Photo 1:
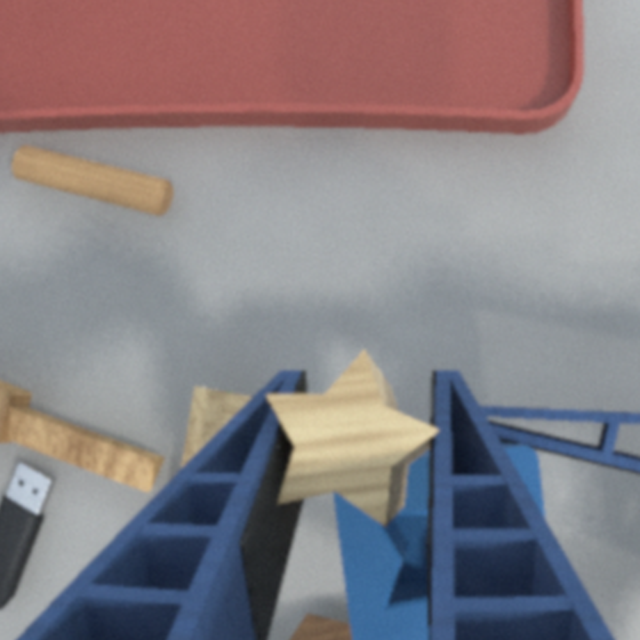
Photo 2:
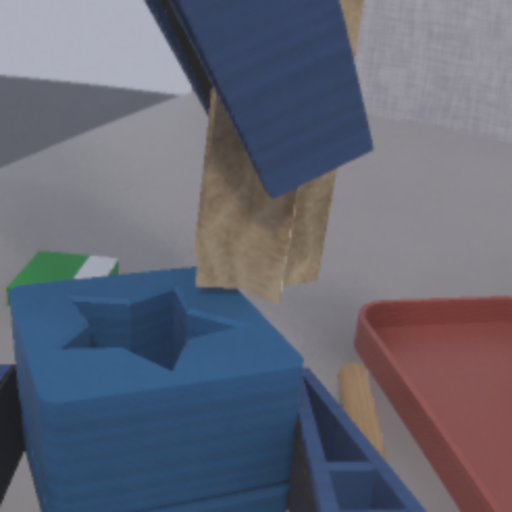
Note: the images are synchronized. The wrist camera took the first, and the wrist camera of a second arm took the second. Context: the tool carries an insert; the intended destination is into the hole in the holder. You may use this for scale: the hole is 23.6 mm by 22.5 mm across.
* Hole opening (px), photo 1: (444, 555)
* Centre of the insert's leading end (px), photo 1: (377, 447)
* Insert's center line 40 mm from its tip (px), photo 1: (348, 441)
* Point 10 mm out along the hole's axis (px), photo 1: (442, 567)
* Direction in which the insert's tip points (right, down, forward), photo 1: [0.01, 0.14, 0.99]
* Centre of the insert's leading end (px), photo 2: (250, 274)
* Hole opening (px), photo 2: (143, 321)
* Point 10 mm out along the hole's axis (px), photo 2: (143, 248)
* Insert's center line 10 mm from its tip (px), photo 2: (259, 208)
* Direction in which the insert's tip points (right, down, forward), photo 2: [-0.11, 0.88, 0.46]
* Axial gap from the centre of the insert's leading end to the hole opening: 1 mm
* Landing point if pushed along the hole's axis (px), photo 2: (249, 282)
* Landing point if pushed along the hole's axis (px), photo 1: (378, 447)
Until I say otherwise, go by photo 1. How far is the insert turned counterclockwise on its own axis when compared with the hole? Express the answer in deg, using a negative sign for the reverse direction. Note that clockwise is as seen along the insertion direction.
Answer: 0
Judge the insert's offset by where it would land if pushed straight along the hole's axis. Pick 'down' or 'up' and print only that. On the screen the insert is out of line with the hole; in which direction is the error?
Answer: up
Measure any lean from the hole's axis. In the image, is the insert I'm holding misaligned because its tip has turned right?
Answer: No
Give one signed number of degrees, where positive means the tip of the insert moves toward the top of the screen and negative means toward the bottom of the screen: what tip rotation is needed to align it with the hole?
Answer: 4
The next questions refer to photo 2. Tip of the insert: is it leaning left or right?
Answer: Left.
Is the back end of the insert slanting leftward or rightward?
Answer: It slants rightward.
